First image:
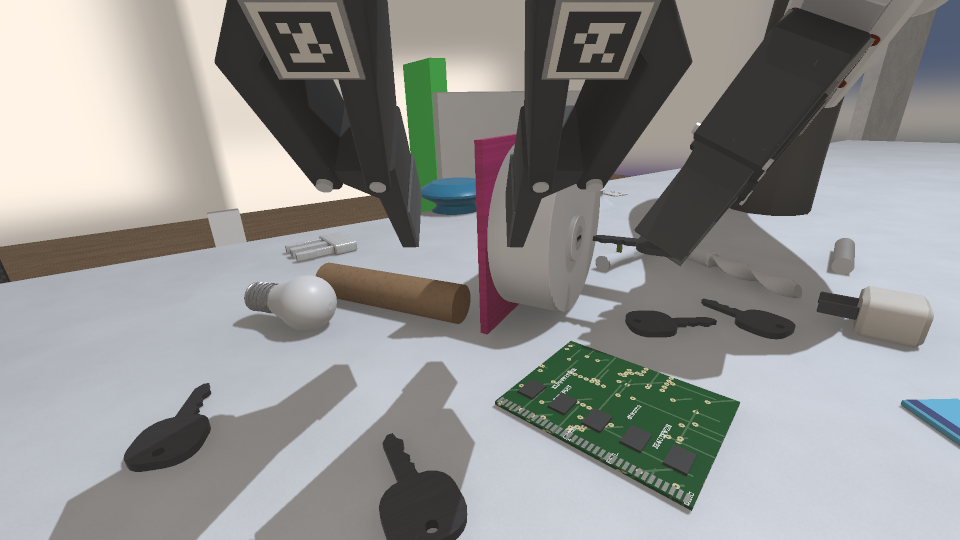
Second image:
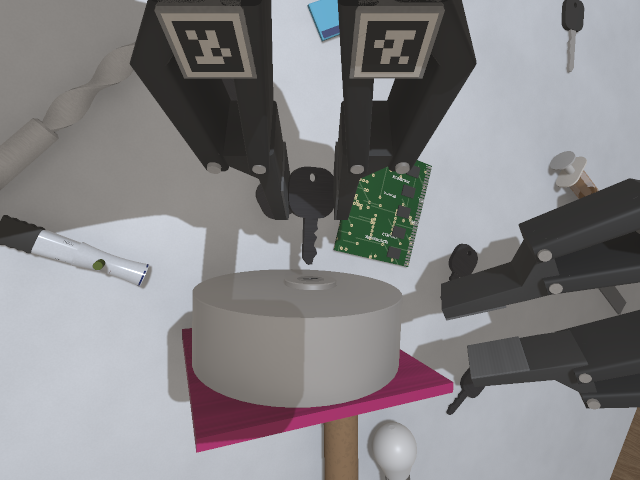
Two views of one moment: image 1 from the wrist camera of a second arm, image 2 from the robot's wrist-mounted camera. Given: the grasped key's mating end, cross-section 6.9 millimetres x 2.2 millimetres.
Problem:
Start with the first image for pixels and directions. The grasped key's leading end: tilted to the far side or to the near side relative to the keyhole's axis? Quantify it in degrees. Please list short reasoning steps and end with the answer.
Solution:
If it were straight, the grasped key would be seen about 77° from end-on
It's seen about 77° from end-on
Its rear end leans 77 - 77 = 0°
Answer: 0°
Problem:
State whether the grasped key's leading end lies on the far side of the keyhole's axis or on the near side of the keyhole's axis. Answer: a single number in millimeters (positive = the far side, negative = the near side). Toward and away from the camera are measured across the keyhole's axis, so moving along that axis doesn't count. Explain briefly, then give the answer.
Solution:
The first image: leading end at (593, 238), keyhole at (578, 238)
The second image: leading end at (309, 264), keyhole at (310, 278)
Let g be the gap along the axis, d the offset away from the first image's camera, and s the offset downward in the first image
s ≈ -0.8 mm
In the first image it looks 7.1 mm out along the axis: 0.97 g + 0.25 d = 7.1
In the second image it looks -0.9 mm across the axis (right is positive): -1.0 d - 0.1 s = -0.9
Solving: g = 7.1 mm, d = 1.0 mm
Answer: 1.0
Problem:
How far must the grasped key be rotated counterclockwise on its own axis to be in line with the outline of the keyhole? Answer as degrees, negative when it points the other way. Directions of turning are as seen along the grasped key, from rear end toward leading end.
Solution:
-1
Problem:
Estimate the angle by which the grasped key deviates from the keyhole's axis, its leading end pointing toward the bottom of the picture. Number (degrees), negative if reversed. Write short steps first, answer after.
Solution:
Leading end at (593, 238)
20 mm back along its center line: (634, 242)
If it were straight, that would be at (634, 242)
The difference has a component of 0.2 px toward the top of the picture
At about 2.05 px/mm, that's 0.2 / 2.05 = 0.1 mm
Its rear end leans asin(0.1 / 20) = 0° that way
Answer: 0
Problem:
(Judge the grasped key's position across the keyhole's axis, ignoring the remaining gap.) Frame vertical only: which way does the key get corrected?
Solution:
Toward the bottom
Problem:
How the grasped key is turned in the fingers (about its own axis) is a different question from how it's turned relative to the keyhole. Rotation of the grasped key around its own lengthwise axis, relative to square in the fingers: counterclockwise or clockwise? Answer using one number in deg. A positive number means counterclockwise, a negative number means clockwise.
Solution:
24
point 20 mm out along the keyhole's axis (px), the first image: (618, 242)
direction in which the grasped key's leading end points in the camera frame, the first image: [-0.87, -0.14, 0.48]
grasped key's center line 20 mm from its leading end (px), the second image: (310, 221)
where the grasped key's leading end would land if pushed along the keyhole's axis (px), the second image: (308, 279)
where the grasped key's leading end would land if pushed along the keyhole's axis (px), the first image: (579, 236)
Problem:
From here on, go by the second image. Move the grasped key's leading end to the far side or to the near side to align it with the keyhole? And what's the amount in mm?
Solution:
far side, 0.9 mm
